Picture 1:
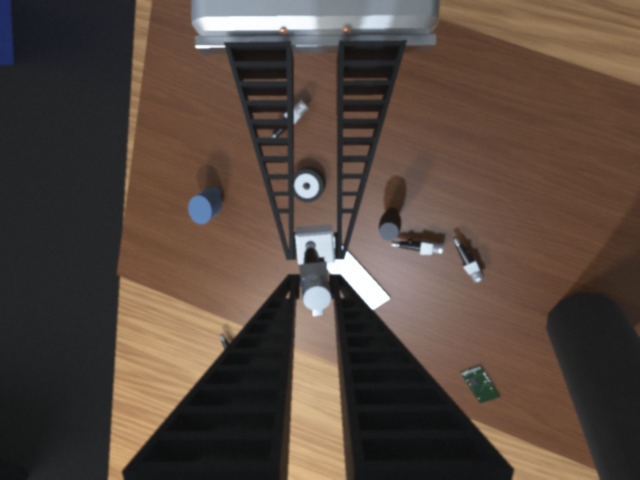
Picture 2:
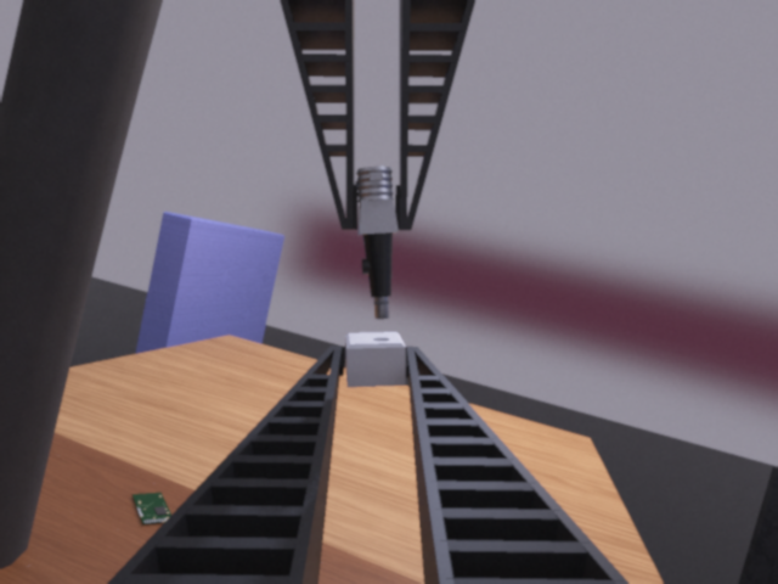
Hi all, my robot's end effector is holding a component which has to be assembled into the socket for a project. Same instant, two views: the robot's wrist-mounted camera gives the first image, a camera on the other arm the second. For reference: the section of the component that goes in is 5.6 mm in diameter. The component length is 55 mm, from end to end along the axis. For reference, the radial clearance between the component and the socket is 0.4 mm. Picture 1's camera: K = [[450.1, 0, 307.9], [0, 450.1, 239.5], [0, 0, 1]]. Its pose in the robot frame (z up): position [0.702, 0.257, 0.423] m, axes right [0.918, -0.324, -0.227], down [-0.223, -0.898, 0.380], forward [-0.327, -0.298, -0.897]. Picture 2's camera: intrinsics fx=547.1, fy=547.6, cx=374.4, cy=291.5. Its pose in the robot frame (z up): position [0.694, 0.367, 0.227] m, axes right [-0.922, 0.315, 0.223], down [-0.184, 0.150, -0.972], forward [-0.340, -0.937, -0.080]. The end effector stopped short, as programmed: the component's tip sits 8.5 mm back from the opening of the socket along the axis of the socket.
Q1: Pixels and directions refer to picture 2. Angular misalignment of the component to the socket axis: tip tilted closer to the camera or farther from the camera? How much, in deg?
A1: 4.8° closer

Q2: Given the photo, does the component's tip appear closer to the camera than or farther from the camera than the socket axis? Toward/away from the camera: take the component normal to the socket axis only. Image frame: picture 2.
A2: Closer

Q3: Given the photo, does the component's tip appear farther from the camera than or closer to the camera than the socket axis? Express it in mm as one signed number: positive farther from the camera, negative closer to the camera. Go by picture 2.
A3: -1.7

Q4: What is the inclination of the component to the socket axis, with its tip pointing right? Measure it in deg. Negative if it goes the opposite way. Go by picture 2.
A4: +2.9

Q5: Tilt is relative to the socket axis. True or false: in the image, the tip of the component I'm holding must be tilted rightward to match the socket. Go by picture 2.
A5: False

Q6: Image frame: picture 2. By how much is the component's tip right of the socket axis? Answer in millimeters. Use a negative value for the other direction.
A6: +0.3
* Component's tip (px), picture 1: (310, 247)
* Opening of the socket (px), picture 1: (310, 245)
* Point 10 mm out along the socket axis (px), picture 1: (310, 251)
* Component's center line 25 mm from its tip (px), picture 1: (313, 268)
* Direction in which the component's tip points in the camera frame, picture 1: [-0.05, -0.39, 0.92]
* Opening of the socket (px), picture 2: (381, 339)
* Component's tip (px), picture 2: (382, 318)
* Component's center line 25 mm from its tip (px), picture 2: (378, 250)
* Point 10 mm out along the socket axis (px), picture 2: (381, 313)
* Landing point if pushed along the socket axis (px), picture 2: (382, 340)
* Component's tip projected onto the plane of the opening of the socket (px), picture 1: (310, 242)

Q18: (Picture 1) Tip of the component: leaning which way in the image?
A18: Left

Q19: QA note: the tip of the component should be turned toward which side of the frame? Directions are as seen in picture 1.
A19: Right
